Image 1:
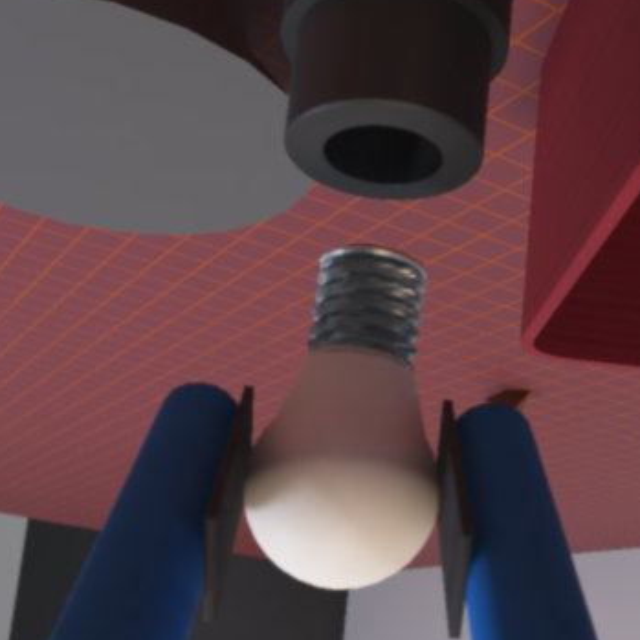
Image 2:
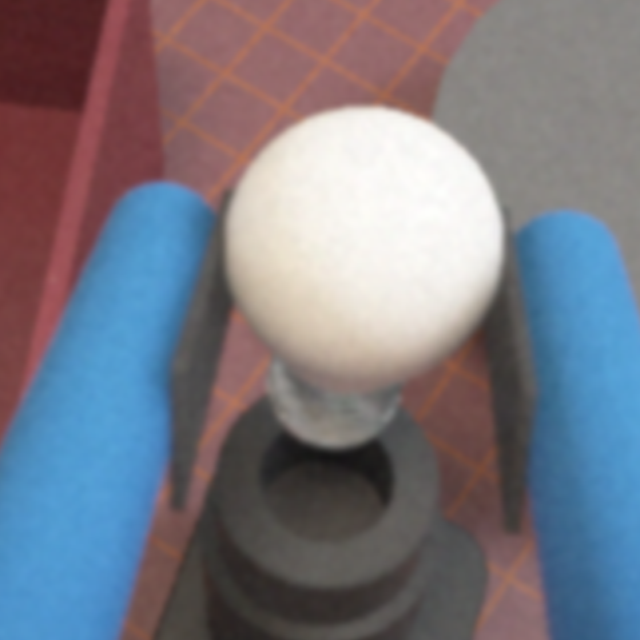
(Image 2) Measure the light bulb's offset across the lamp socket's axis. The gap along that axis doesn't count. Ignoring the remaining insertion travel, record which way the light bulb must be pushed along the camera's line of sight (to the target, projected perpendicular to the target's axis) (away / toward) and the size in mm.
Toward, 5.3 mm

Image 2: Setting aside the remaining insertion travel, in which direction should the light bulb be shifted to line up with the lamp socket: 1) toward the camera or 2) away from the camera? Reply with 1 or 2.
1

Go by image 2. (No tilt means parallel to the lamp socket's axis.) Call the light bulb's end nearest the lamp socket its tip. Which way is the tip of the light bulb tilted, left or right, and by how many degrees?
Left, 2 degrees
